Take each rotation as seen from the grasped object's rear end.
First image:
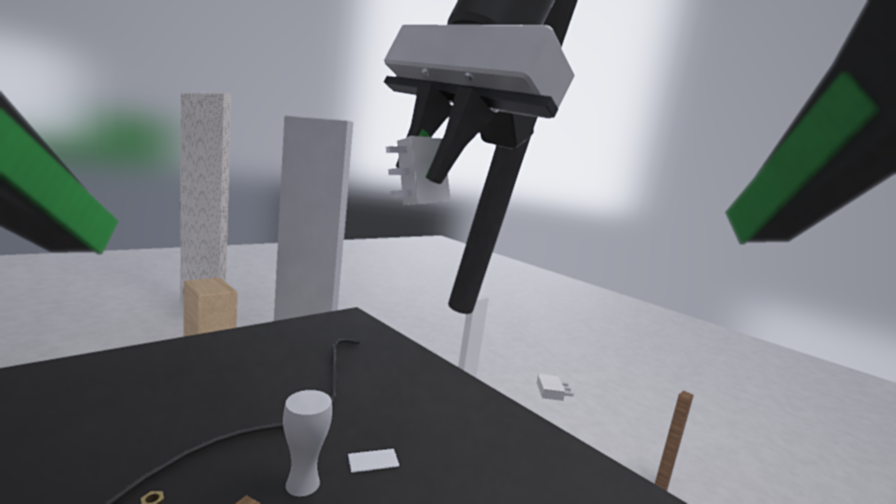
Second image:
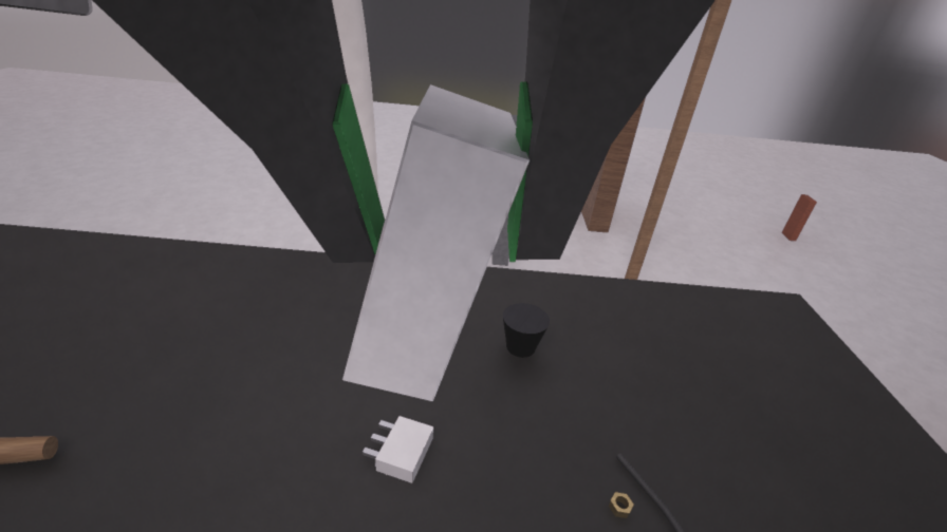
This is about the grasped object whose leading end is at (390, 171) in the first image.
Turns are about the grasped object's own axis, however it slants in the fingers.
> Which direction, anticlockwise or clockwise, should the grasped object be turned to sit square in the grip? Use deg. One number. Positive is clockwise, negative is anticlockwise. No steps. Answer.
-19
